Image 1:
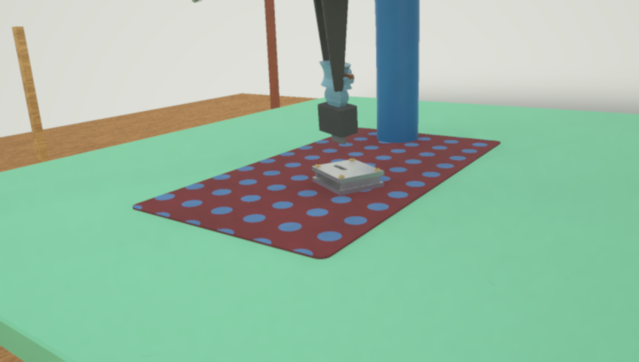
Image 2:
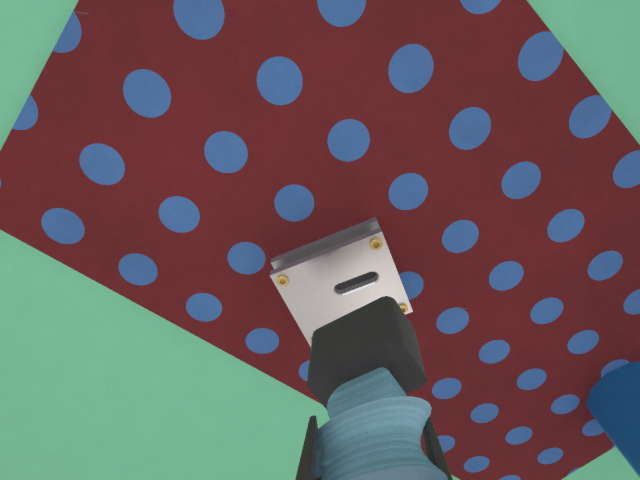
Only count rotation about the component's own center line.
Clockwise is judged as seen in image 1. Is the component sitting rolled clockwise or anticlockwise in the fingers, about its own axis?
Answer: anticlockwise

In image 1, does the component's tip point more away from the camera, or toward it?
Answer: away

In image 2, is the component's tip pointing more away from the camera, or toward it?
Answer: away
